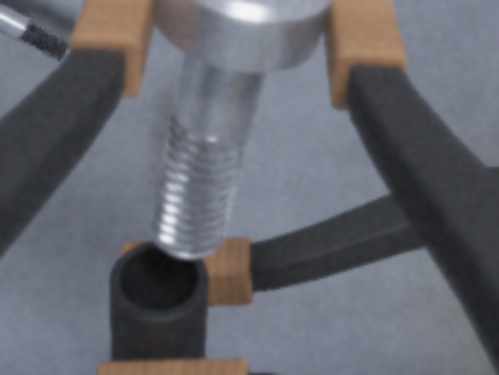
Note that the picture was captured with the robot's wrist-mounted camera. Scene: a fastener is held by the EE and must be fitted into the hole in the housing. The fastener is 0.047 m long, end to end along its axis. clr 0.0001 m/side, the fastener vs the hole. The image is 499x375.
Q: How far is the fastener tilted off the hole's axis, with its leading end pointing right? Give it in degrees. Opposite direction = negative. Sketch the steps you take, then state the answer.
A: Leading end at (186, 230)
30 mm back along its center line: (223, 71)
If it were straight, that would be at (191, 67)
The difference has a component of 32.8 px right
At about 7.25 px/mm, that's 32.8 / 7.25 = 4.5 mm
Its rear end leans asin(4.5 / 30) = 9° that way, so its leading end points left
So: -9

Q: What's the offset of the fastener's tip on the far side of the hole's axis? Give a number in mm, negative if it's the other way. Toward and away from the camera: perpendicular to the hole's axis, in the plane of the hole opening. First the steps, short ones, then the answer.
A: Leading end at (186, 230), hole at (159, 277)
Gap along the axis ≈ 7.3 mm
Pushed straight in, it lands at (185, 265)
Its miss has a component of 11.9 px away from the camera
Scale that way ≈ 5.17 px/mm
Offset = 11.9 / 5.17 = 2.3 mm
So: 2.3

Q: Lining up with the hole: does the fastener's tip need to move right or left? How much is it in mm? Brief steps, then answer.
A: Leading end at (186, 230), hole at (159, 277)
Gap along the axis ≈ 7.3 mm
Pushed straight in, it lands at (185, 265)
Its miss has a component of 25.5 px right
Scale that way ≈ 6.45 px/mm
Offset = 25.5 / 6.45 = 4.0 mm
So: Left, 4.0 mm

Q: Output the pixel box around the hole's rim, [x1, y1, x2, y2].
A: [119, 246, 198, 310]

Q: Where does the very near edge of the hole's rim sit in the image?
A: (158, 310)

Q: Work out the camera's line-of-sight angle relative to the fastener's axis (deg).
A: 45 deg
